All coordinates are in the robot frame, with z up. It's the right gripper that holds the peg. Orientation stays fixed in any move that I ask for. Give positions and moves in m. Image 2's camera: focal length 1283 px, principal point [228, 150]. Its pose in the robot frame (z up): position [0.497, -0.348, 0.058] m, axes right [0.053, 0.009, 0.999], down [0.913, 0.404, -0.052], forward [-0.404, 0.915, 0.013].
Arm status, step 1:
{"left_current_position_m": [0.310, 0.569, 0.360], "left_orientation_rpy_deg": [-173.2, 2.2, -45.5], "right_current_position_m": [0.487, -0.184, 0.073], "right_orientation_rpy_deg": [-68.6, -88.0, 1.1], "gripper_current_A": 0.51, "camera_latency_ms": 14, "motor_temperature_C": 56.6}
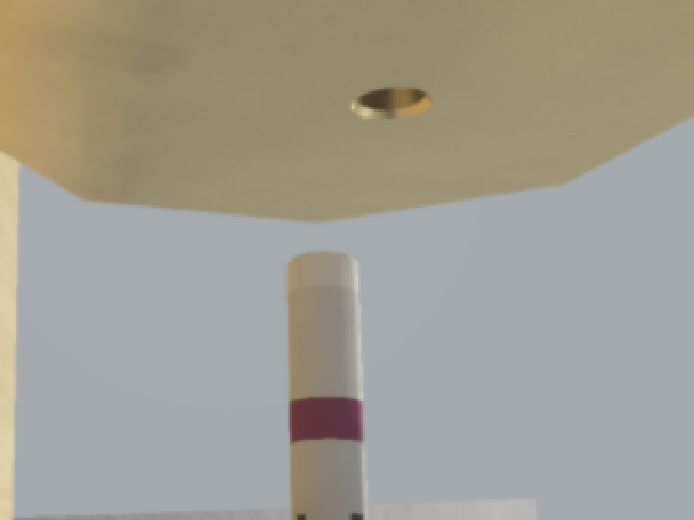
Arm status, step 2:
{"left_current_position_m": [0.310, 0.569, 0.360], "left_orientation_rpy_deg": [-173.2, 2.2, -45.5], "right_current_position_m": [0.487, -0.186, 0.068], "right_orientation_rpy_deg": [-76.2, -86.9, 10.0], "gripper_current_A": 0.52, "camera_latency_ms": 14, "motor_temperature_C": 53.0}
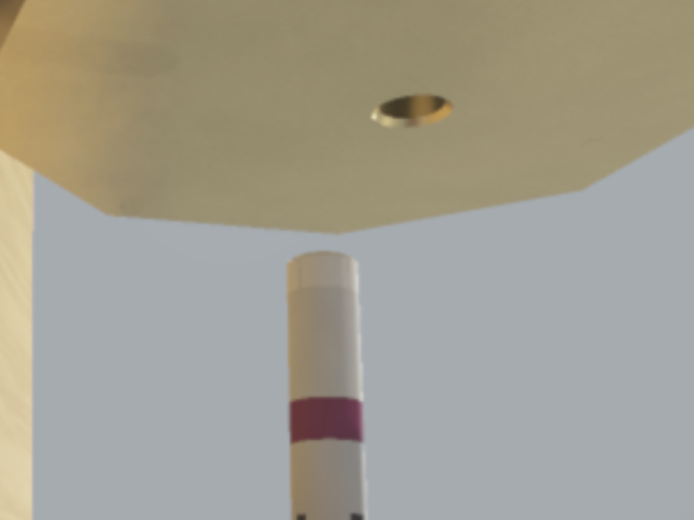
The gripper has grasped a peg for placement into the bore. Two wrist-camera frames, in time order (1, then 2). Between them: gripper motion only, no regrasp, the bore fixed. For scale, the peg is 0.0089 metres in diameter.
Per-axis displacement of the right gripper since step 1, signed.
[0.000, -0.002, -0.005]

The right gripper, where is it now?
[0.487, -0.186, 0.068]
